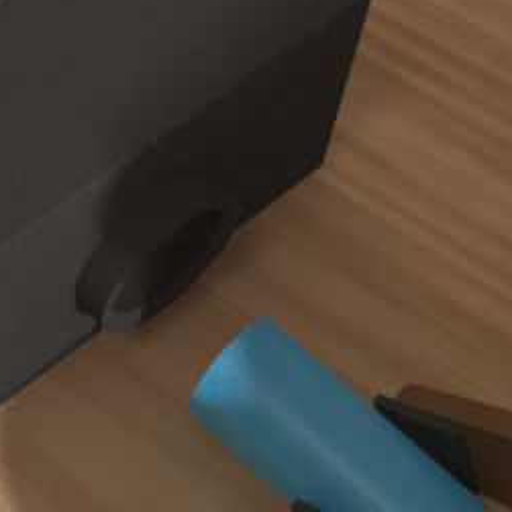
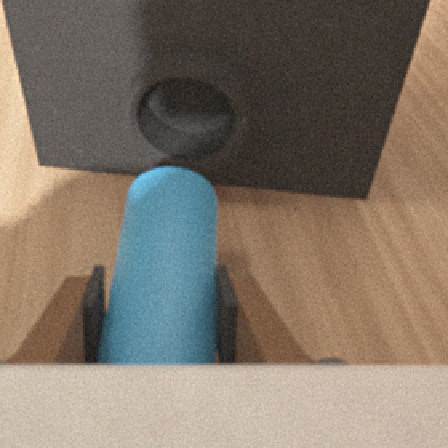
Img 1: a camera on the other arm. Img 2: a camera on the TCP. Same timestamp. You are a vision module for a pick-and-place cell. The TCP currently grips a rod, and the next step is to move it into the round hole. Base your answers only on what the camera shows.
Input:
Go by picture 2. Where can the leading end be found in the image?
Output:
(172, 201)

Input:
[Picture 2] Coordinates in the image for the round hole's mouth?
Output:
(184, 124)

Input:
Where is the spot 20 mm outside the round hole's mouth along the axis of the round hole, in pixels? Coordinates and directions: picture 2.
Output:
(169, 180)

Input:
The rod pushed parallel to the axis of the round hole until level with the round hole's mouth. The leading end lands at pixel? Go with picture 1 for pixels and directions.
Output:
(166, 295)

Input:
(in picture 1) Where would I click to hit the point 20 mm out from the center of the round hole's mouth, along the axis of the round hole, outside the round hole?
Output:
(253, 354)

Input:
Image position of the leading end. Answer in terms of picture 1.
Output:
(230, 365)

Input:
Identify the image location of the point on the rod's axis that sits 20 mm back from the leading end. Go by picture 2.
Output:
(165, 270)

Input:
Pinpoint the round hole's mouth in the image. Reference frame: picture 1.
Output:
(172, 266)

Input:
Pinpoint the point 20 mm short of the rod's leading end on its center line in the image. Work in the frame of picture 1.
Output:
(321, 446)

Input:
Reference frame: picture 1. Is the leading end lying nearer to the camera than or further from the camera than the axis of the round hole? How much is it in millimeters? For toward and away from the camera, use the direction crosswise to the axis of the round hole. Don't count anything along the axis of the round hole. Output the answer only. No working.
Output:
8.9 mm further

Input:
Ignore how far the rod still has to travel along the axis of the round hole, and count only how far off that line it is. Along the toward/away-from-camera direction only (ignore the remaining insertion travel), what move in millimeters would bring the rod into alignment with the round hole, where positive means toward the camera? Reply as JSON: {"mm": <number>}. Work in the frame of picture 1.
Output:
{"mm": 8.9}

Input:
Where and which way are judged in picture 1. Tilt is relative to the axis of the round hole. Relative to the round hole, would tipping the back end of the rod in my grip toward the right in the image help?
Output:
No

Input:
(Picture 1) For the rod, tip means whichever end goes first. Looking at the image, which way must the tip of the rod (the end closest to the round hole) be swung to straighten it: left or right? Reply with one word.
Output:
right

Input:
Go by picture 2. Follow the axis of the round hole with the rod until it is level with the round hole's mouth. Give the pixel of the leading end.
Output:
(183, 156)
